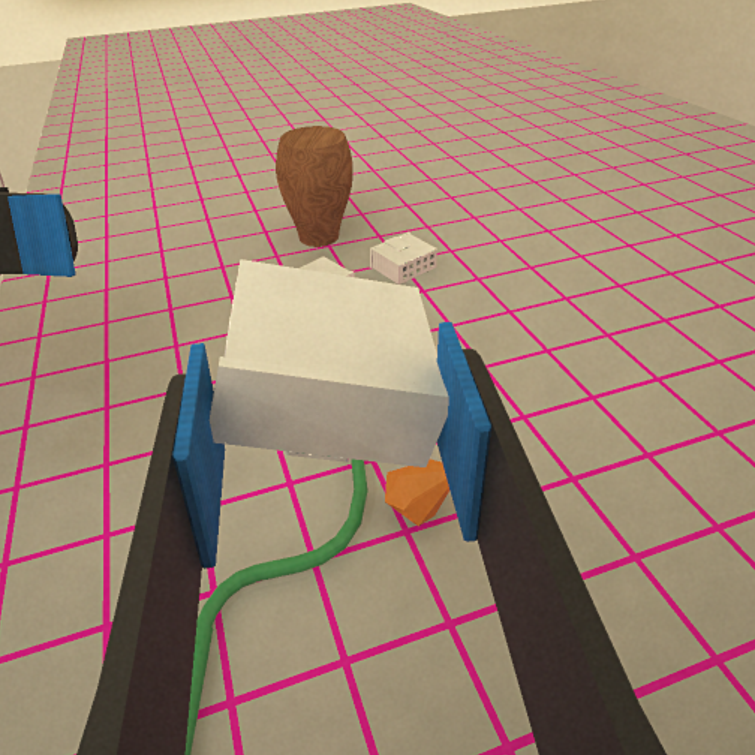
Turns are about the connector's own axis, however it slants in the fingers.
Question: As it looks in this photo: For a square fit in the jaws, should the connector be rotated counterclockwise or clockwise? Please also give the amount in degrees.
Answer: Counterclockwise, 15.1 deg
